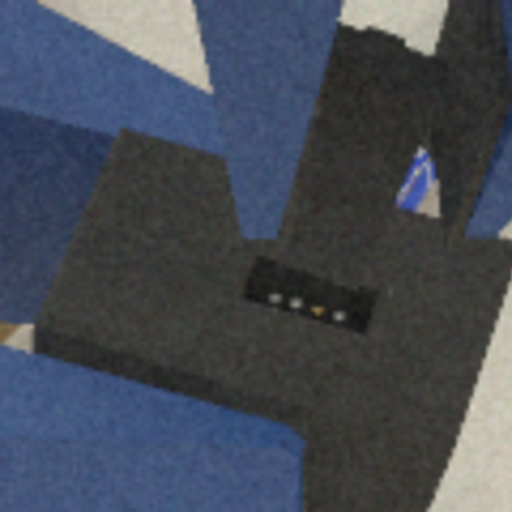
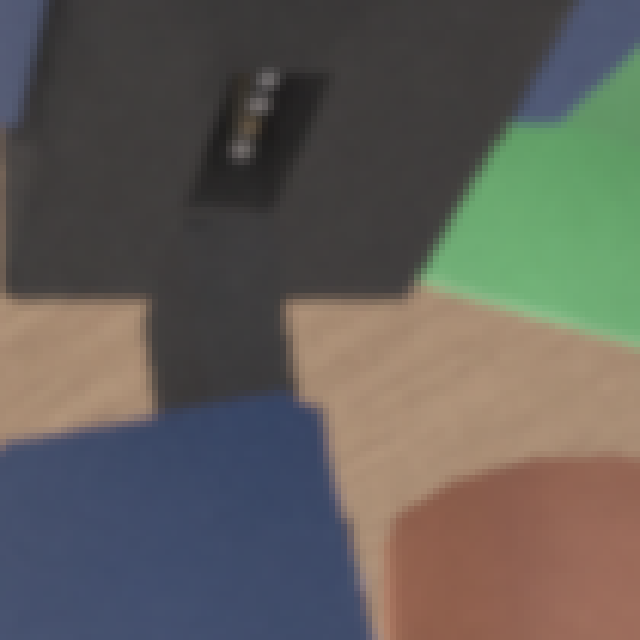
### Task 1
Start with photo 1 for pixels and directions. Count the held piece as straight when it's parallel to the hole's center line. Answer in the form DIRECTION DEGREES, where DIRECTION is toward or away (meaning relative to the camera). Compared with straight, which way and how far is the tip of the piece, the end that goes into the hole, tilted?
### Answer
toward 7

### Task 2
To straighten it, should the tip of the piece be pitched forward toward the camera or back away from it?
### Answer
The tip should be pitched back away from the camera.

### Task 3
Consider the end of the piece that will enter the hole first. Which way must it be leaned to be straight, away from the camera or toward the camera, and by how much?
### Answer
Away from the camera, 7°

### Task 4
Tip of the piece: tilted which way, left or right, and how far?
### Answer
6° to the left

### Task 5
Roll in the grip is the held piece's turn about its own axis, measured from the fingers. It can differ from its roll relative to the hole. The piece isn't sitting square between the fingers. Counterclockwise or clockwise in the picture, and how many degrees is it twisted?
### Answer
Clockwise, 20°

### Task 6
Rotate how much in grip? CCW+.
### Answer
+20°

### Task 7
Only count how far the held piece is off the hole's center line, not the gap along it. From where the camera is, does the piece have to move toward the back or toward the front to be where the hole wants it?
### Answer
back

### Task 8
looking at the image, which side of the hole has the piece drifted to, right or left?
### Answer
left
